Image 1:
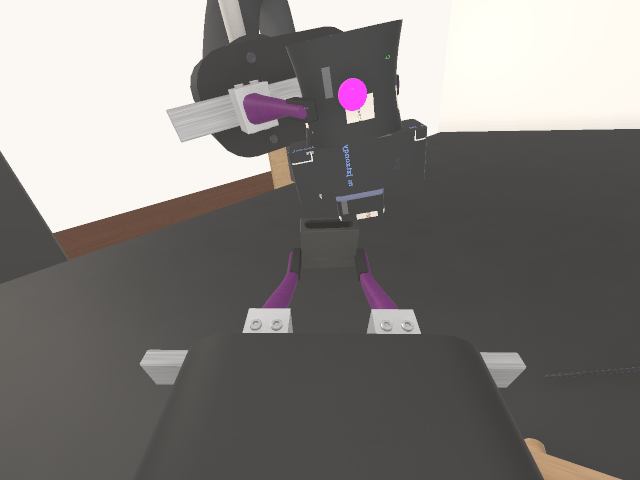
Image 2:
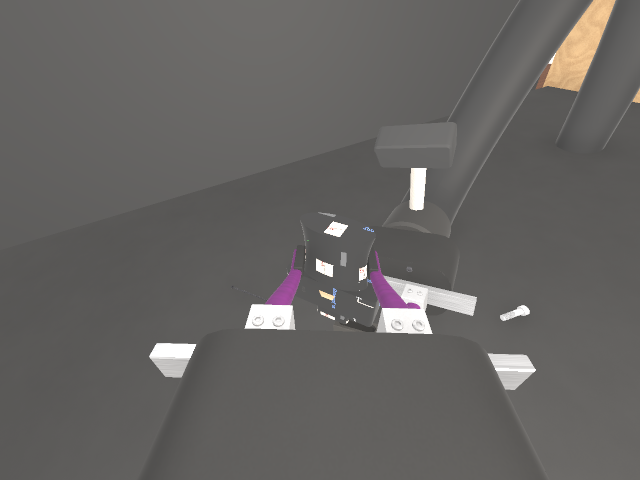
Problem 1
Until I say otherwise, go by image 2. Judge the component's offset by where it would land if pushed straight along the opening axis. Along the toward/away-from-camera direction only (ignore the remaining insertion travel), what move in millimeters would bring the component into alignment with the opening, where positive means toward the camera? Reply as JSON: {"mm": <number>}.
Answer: {"mm": 6.7}
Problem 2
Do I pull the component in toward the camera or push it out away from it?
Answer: Pull it in toward the camera, 6.7 mm.
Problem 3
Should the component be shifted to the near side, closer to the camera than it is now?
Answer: Yes
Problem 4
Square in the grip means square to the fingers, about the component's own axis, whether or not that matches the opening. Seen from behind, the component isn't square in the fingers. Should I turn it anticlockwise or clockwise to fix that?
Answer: anticlockwise
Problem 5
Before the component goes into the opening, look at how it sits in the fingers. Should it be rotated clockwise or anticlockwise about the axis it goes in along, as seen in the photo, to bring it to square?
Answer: It should be rotated anticlockwise.
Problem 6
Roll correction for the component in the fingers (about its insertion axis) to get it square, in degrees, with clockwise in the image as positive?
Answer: -25°
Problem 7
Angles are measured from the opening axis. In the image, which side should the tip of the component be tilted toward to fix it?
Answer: Right
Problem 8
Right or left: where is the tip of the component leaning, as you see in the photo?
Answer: left
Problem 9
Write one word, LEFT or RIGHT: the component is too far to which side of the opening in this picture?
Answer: LEFT
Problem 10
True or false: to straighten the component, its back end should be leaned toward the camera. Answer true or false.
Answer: false
